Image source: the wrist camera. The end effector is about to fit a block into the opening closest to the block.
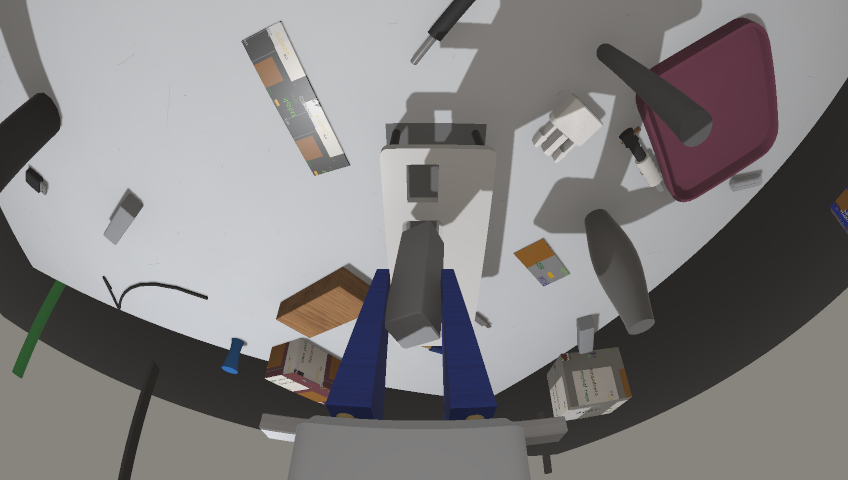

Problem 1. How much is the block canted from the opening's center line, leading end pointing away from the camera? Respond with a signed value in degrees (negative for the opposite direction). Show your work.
If it were straight, the block would be seen about 37° from end-on
It's seen about 34° from end-on
Its rear end leans 37 - 34 = 3° nearer to the camera, so its leading end points further from the camera
So: 3

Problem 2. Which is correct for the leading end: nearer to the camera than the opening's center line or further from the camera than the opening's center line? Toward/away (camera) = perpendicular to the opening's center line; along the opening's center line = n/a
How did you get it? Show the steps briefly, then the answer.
Leading end at [423, 238], opening at [422, 236]
Gap along the axis ≈ 11.4 mm
Pushed straight in, it lands at [423, 225]
Its miss has a component of 10.6 px nearer to the camera
Scale that way ≈ 1.47 px/mm
Offset = 10.6 / 1.47 = 7.2 mm
So: nearer

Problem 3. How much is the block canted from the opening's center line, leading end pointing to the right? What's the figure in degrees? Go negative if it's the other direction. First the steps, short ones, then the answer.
Leading end at [423, 238]
50 mm back along its center line: [414, 306]
If it were straight, that would be at [423, 312]
The difference has a component of 8.2 px to the left
At about 2.44 px/mm, that's 8.2 / 2.44 = 3.4 mm
Its rear end leans asin(3.4 / 50) = 4° that way, so its leading end points to the right
So: 4

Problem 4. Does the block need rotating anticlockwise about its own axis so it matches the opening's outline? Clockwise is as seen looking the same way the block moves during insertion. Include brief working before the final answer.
Across its leading end, its midline runs from [409, 244] to [436, 232]
Matched to the opening, that would run from [407, 237] to [438, 239]
So it's rolled about 29° anticlockwise
So: no

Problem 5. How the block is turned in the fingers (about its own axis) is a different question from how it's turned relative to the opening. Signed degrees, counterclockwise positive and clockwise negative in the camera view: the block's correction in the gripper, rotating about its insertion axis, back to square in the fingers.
-28°

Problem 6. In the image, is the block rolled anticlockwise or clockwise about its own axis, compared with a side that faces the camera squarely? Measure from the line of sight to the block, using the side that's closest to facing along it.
anticlockwise
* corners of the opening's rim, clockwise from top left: [405, 223], [439, 223], [438, 249], [406, 249]
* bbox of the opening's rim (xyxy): [405, 223, 439, 249]
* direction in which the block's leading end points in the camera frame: [0.07, -0.56, 0.83]
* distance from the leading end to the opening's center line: 7.2 mm
